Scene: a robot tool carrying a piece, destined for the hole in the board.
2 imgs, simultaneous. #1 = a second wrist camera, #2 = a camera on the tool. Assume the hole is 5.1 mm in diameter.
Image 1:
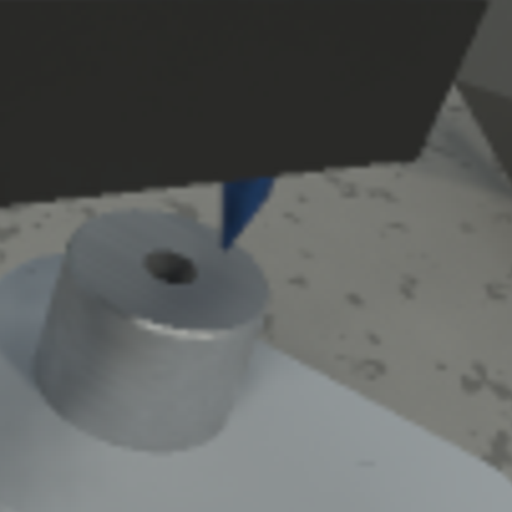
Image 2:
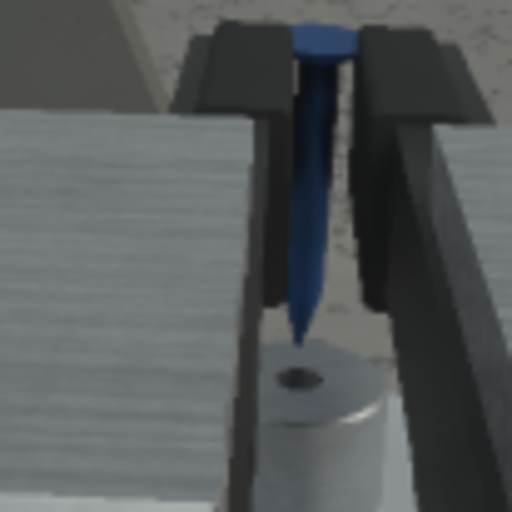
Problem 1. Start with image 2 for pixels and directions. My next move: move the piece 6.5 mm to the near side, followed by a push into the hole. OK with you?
Yes. It's already straight, so go ahead.

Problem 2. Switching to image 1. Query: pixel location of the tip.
[225, 248]

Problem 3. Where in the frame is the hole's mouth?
[171, 267]

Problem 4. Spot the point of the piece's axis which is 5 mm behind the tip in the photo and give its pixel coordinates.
[240, 204]

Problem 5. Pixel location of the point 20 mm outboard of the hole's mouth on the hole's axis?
[233, 77]

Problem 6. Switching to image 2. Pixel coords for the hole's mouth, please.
[298, 379]

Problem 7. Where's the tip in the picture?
[298, 346]

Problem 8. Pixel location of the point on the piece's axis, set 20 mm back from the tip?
[310, 178]

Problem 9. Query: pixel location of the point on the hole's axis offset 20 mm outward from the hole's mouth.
[306, 205]

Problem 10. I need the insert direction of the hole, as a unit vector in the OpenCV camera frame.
[-0.02, 0.95, 0.32]

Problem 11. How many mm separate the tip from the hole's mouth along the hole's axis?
0.6 mm

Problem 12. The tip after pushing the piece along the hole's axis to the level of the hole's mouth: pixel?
[298, 351]

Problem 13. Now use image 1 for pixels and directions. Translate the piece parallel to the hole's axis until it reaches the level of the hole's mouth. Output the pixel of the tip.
[223, 253]
